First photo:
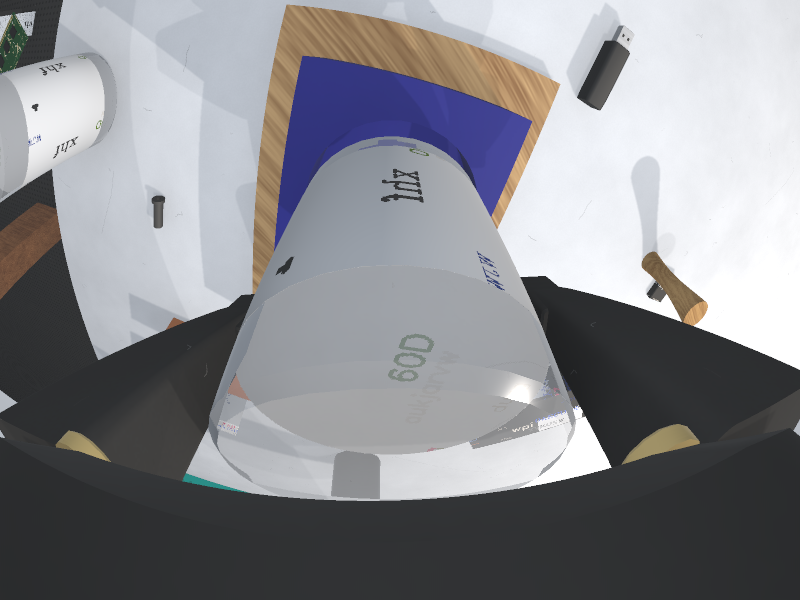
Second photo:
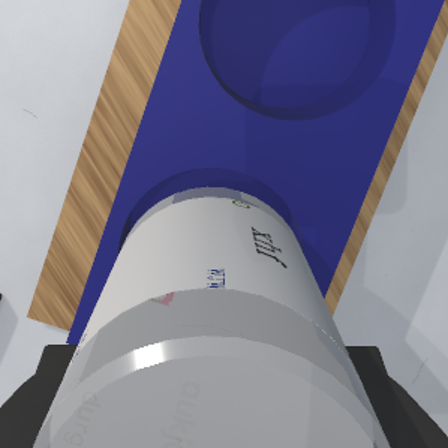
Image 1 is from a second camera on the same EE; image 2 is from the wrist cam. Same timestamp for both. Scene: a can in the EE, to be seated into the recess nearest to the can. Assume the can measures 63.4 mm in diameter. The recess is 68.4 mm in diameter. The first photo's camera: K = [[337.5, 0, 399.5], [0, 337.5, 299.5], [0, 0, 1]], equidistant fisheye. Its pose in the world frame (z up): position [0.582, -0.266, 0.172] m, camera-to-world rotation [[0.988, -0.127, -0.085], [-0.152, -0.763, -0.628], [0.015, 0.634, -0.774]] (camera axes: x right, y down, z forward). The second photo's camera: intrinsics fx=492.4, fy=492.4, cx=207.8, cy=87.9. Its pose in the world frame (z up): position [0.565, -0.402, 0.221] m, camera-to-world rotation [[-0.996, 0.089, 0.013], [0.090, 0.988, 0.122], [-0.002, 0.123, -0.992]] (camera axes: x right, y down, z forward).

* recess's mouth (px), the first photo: (391,205)
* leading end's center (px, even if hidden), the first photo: (391,221)
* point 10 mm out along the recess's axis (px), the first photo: (391,216)
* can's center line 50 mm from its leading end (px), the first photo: (391,321)
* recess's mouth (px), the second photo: (211,258)
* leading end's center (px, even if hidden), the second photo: (211,276)
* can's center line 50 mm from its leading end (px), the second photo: (211,373)
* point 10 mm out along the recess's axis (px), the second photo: (211,271)
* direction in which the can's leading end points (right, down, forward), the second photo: [0.01, -0.08, 1.00]
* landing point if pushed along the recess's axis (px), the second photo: (211,257)
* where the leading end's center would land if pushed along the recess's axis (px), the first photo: (391,205)

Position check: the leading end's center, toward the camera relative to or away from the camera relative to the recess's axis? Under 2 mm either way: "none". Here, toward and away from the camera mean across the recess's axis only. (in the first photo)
none

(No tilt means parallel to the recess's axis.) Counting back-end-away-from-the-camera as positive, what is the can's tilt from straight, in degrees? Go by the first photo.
2.4 degrees

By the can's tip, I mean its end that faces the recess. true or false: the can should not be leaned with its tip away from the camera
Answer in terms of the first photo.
false

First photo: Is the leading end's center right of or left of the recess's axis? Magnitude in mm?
0 mm

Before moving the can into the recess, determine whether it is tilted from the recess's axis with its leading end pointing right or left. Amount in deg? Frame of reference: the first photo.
left, 0.5°

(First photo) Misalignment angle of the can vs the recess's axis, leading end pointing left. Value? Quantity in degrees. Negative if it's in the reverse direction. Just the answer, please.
0.5

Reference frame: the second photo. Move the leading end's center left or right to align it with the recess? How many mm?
0 mm

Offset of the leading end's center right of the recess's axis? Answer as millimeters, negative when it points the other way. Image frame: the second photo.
0
